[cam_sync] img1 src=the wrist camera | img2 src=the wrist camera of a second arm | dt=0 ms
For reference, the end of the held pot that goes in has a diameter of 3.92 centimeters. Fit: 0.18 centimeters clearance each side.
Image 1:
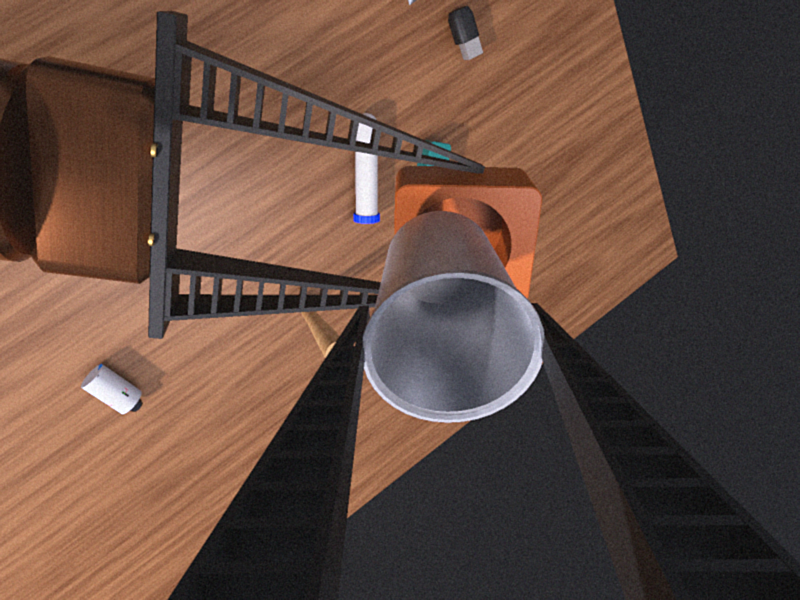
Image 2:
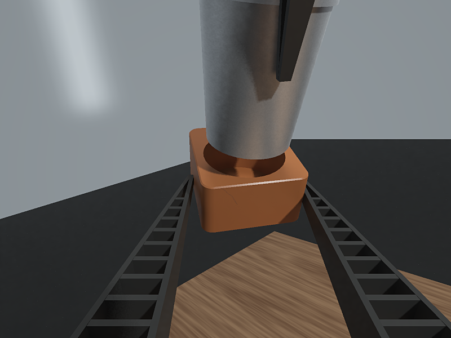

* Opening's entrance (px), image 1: (458, 248)
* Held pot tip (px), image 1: (439, 259)
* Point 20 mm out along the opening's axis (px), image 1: (463, 269)
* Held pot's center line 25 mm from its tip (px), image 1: (444, 292)
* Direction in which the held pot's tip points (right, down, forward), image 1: [0.00, -0.51, 0.86]
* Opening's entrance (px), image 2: (244, 153)
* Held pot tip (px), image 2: (248, 137)
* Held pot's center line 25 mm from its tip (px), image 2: (254, 85)
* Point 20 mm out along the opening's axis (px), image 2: (247, 118)
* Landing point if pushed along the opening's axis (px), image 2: (245, 162)
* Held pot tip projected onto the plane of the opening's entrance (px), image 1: (437, 245)

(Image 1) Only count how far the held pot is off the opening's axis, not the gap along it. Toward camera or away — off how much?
3 mm toward the camera.

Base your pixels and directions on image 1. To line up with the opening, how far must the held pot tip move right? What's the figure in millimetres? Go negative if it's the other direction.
8

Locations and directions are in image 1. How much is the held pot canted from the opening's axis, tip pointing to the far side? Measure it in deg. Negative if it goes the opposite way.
-2

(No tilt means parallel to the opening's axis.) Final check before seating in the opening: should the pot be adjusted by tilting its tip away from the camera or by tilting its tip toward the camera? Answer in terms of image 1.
It should be adjusted by tilting its tip 2° away from the camera.
